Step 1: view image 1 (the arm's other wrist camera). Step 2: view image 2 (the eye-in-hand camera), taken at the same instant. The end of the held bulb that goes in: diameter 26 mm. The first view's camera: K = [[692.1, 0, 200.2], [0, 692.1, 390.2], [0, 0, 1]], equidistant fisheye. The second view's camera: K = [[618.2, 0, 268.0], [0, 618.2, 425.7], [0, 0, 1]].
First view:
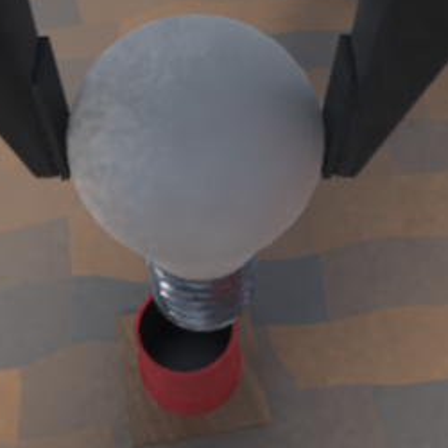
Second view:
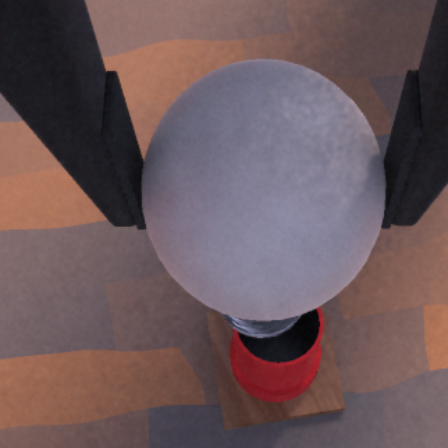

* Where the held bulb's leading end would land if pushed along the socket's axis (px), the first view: (205, 322)
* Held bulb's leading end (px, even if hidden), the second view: (260, 296)
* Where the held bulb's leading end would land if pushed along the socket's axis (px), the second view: (260, 327)

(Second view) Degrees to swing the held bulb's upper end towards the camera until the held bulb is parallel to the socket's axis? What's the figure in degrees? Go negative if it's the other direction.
-5

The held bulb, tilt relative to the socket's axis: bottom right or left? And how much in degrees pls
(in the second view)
0°
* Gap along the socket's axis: 23.3 mm

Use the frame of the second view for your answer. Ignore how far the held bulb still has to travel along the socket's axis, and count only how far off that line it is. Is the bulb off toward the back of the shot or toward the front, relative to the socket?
Toward the front

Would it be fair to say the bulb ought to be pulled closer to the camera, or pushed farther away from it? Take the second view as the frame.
pushed
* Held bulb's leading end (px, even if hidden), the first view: (203, 288)
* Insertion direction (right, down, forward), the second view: [-0.02, 0.22, 0.98]
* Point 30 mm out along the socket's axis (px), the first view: (179, 281)
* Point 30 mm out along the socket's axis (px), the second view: (282, 281)
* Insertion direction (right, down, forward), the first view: [0.03, 0.29, 0.96]
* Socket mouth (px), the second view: (278, 323)
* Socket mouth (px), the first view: (185, 327)
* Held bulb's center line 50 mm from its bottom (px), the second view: (263, 211)

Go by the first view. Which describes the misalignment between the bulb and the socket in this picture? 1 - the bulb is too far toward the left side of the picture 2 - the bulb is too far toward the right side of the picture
2
